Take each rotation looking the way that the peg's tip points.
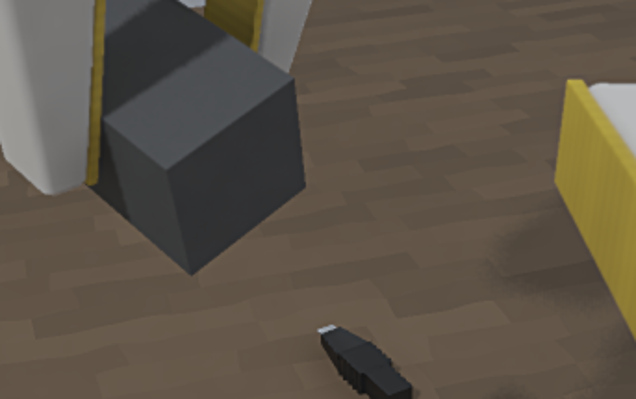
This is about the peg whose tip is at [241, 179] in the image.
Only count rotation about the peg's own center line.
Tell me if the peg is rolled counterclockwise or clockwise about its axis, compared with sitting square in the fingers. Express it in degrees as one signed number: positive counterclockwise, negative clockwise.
-17
